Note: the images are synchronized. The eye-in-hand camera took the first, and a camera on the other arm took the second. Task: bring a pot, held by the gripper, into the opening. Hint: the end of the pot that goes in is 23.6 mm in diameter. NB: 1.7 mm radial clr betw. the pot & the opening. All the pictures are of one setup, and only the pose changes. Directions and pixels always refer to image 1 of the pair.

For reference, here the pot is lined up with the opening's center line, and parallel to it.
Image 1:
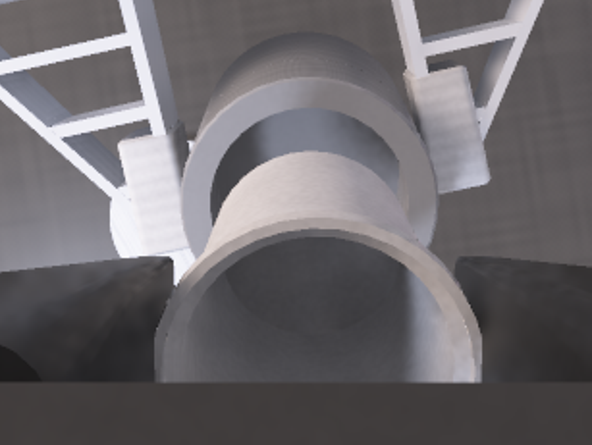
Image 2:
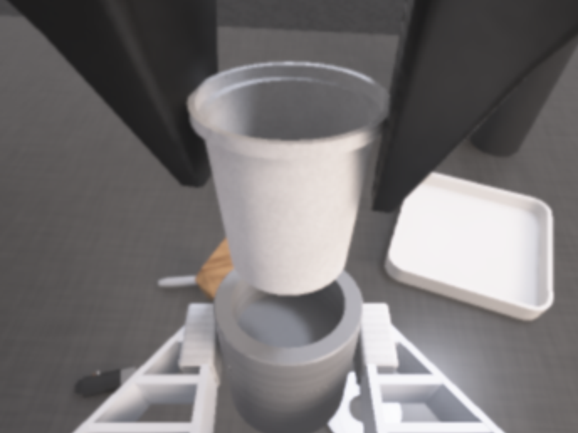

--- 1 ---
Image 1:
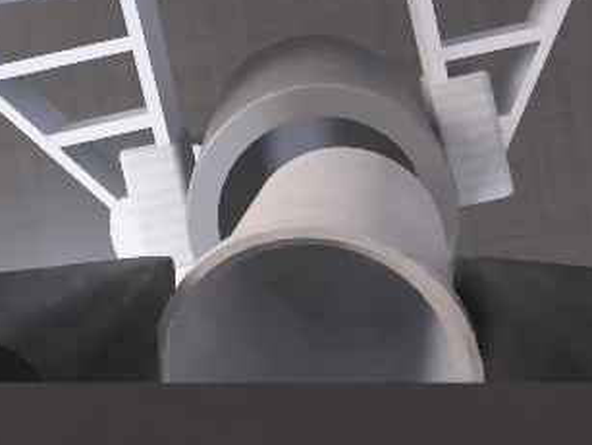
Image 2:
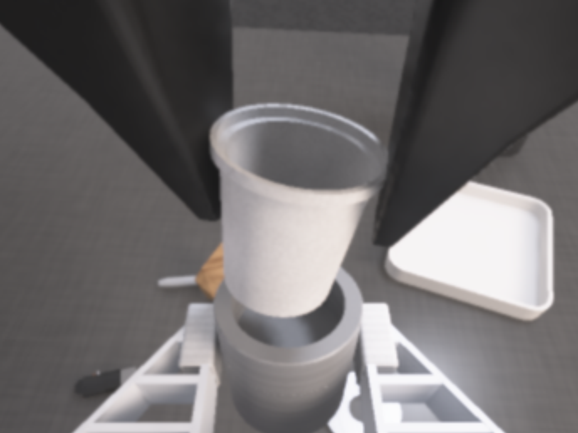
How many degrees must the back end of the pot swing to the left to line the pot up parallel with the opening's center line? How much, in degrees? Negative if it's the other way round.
-8
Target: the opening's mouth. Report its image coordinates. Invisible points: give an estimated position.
[322, 218]
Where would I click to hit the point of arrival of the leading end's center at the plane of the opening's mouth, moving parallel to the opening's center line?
[341, 218]
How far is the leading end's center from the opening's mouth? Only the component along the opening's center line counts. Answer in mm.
8 mm
